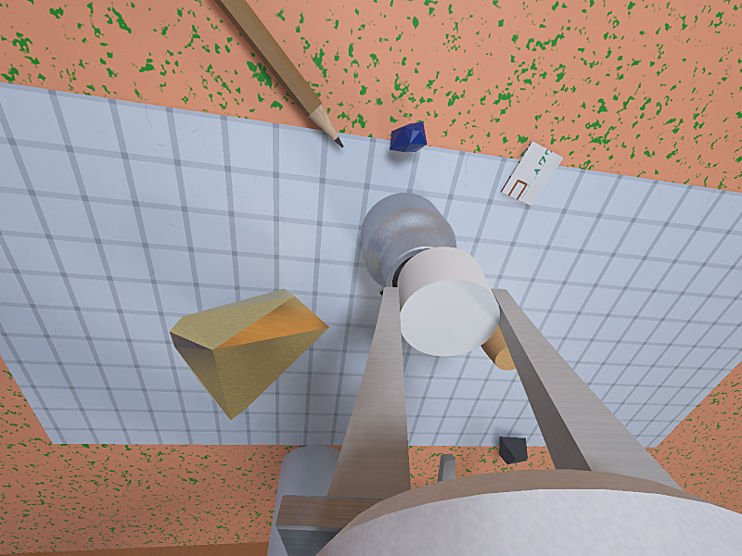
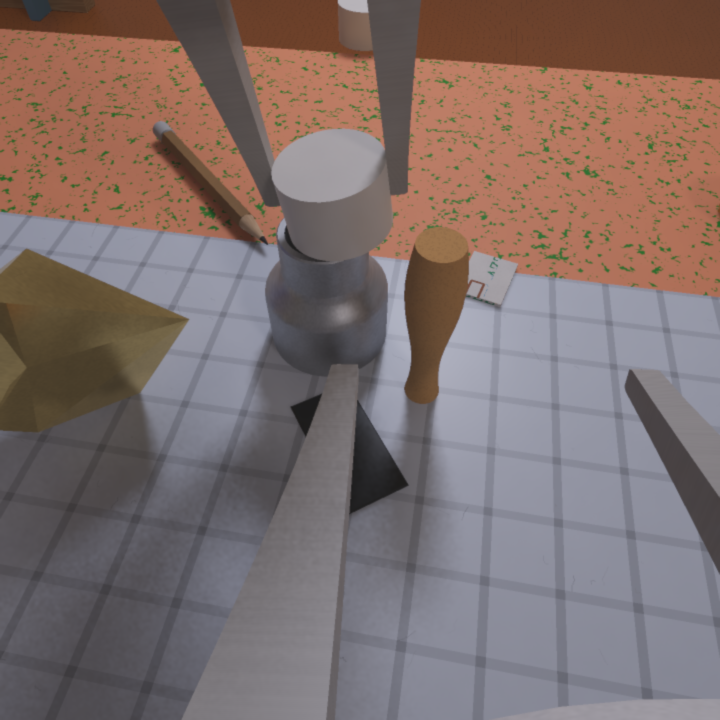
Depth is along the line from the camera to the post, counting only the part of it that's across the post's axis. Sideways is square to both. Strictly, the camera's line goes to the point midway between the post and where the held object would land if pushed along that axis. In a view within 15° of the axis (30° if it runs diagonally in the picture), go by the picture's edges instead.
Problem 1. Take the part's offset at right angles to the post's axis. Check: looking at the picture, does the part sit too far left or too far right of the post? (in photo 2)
Too far right
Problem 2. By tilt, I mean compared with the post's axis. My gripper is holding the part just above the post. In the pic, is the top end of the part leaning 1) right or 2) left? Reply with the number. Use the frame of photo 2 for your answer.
2
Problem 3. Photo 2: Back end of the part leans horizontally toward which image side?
Left
